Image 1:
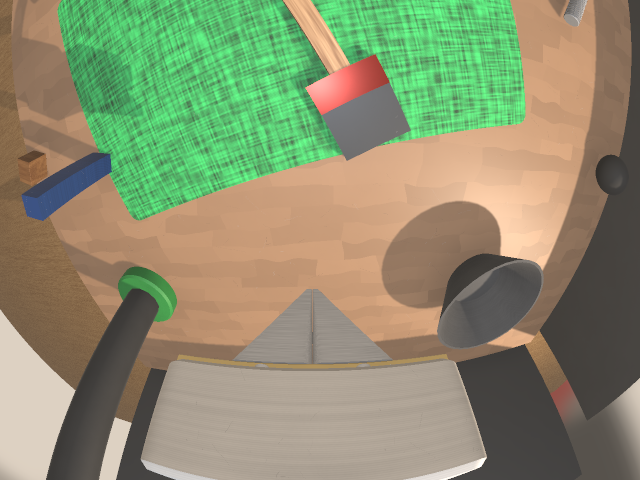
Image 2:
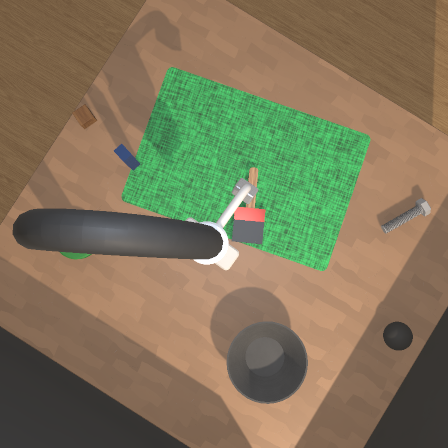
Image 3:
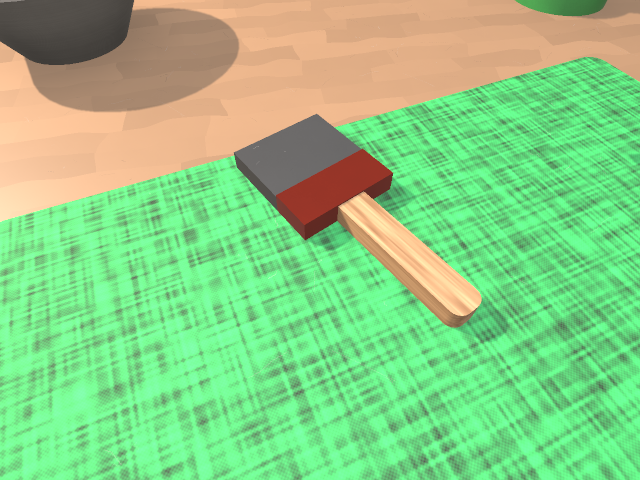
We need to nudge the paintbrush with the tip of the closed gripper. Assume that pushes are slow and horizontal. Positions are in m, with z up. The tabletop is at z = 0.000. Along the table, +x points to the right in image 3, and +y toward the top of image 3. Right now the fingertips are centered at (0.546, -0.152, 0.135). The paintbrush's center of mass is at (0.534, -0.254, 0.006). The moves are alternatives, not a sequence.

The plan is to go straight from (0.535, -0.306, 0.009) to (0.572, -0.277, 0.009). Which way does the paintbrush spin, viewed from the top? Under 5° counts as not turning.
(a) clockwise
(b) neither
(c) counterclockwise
c

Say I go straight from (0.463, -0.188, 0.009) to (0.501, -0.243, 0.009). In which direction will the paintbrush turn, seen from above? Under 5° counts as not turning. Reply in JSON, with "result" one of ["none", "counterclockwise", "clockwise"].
{"result": "counterclockwise"}

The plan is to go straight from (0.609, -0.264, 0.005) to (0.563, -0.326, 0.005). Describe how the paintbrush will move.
It slides, and turns clockwise by about 20° (seen from above).

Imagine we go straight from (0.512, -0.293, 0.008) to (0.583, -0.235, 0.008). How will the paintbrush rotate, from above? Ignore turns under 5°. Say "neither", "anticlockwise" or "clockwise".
anticlockwise

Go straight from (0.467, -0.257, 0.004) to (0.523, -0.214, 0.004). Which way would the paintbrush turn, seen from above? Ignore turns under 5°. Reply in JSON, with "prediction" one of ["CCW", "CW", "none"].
{"prediction": "CW"}

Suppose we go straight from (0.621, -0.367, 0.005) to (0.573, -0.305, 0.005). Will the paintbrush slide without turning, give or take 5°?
Yes.
